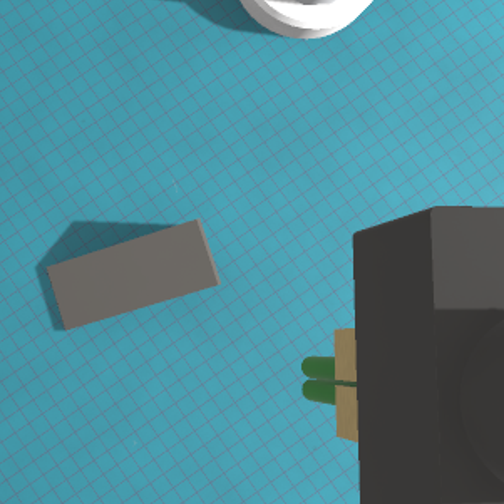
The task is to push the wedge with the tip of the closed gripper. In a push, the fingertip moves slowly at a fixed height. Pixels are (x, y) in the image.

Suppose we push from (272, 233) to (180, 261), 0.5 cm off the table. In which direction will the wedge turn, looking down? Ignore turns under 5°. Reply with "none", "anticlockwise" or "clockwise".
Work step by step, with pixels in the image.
In the image, it goes mostly left.
The center of mass is at (149, 270).
The push's line passes through the center of mass.
Pushing left, through the center of mass, slides it with almost no turn.
Answer: none
